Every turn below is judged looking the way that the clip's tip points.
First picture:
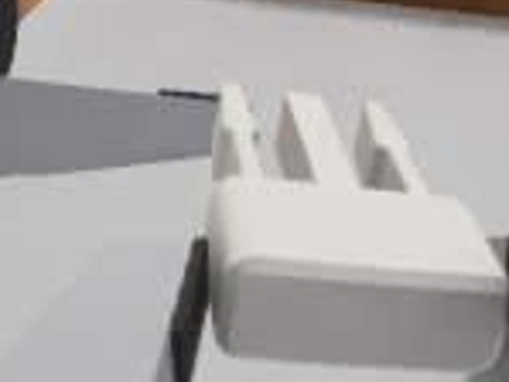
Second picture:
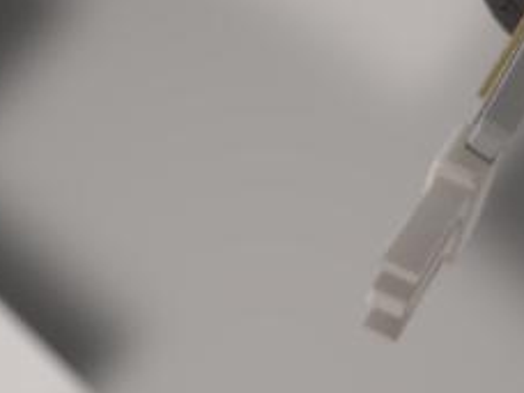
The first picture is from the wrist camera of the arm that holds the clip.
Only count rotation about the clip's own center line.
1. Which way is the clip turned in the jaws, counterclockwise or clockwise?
clockwise
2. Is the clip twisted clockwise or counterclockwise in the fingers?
clockwise
